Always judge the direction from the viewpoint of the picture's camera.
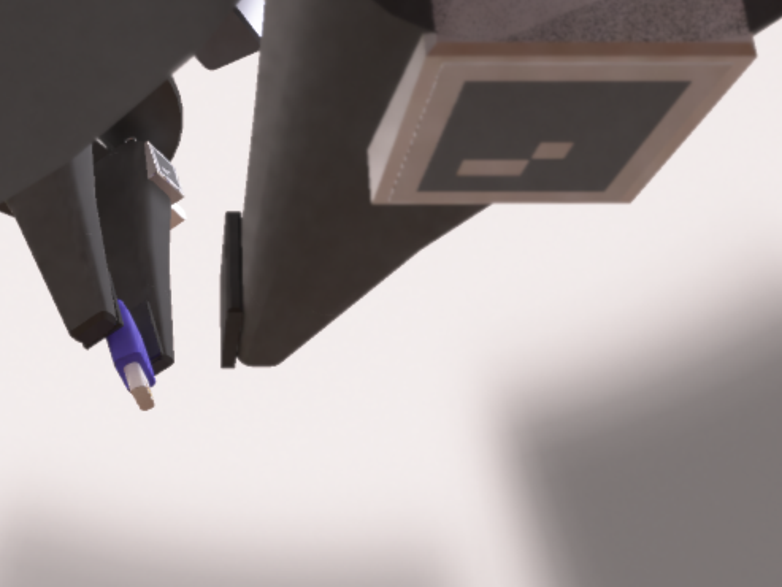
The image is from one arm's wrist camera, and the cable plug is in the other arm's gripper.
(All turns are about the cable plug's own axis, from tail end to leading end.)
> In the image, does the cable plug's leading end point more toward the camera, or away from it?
Toward
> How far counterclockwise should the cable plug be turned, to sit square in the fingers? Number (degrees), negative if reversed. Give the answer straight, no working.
19
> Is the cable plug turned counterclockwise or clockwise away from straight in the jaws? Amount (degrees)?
Clockwise, 19°
